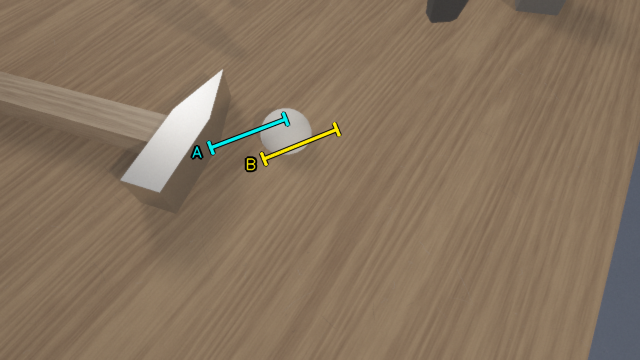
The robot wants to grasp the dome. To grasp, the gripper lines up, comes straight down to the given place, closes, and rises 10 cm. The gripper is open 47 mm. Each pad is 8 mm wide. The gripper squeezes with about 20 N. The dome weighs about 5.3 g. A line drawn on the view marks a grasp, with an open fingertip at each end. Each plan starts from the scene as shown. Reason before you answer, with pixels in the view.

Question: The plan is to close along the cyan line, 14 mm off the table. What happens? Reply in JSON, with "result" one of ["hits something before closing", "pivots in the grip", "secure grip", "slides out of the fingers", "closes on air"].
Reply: Open fingertips: [210, 147] and [285, 119]
Way in: a finger hits the hammer at [198, 135].
Answer: {"result": "hits something before closing"}

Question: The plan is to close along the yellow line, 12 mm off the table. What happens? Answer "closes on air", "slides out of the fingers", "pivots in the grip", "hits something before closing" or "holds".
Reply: Open fingertips: [263, 158] and [336, 129]
Way in: clear.
Between the pads: nothing. They close 5 mm to the side of it.
Answer: closes on air
